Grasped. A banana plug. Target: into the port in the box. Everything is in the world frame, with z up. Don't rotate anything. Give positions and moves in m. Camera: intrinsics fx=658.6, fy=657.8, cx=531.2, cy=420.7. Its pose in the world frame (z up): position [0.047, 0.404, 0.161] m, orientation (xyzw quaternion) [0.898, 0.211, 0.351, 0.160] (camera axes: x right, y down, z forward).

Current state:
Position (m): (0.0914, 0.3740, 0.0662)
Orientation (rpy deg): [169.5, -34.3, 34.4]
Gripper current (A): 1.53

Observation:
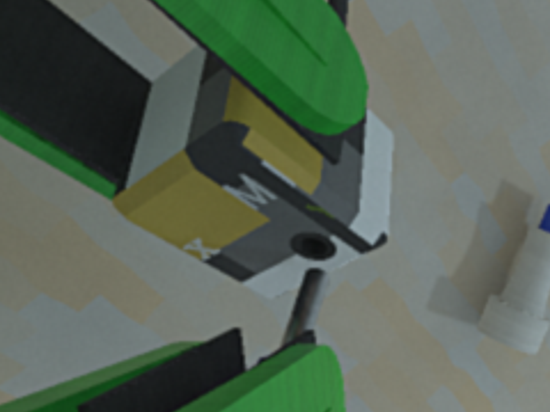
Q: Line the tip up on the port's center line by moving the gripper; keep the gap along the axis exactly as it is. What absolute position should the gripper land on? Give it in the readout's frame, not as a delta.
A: (0.0884, 0.3761, 0.0683)
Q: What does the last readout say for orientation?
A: [169.5, -34.3, 34.4]
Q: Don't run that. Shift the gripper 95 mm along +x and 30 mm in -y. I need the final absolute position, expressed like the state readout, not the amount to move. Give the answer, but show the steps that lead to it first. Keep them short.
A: Now at (0.0914, 0.3740, 0.0662)
Move by (0.0950, -0.0300, 0.0000)
x: 0.0914 + 0.0950 = 0.1864
y: 0.3740 - 0.0300 = 0.3440
z: 0.0662 + 0.0000 = 0.0662
So: (0.1864, 0.3440, 0.0662)
